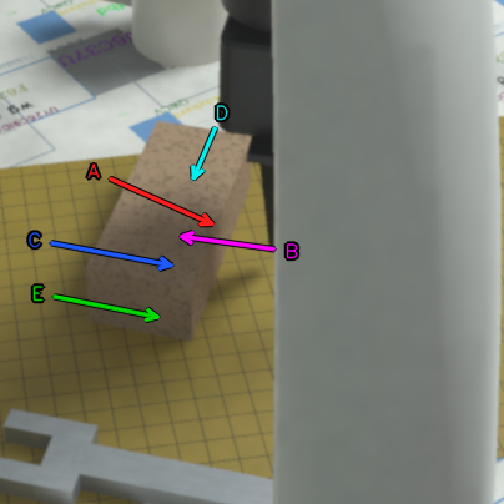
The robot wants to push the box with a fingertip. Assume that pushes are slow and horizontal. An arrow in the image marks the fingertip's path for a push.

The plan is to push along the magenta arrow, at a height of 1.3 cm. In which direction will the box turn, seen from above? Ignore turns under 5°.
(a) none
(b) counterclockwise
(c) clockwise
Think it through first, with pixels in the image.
The push goes from (273, 249) to (181, 236).
In the image, it goes mostly left.
The center of mass is at (173, 224). Projected to the push's height, it's at (173, 234).
The push's line passes through the center of mass.
Pushing left, through the center of mass, slides it with almost no turn.
Answer: a
